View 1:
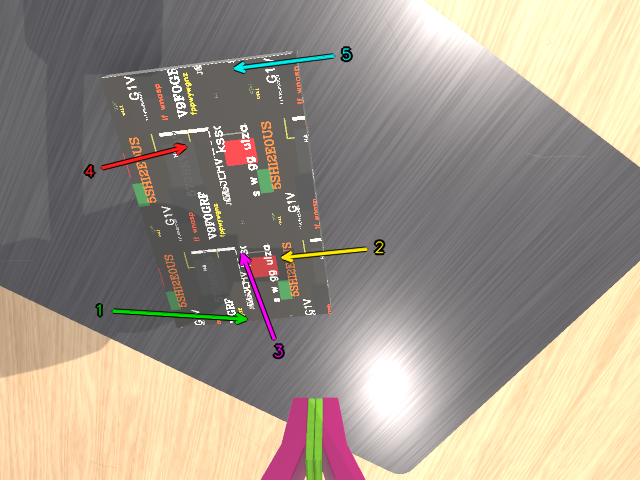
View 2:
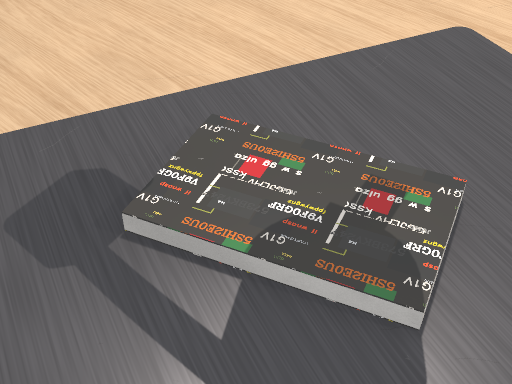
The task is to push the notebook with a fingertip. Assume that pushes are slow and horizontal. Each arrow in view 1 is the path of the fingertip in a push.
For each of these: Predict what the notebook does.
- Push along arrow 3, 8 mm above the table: It slides along with almost no turn.
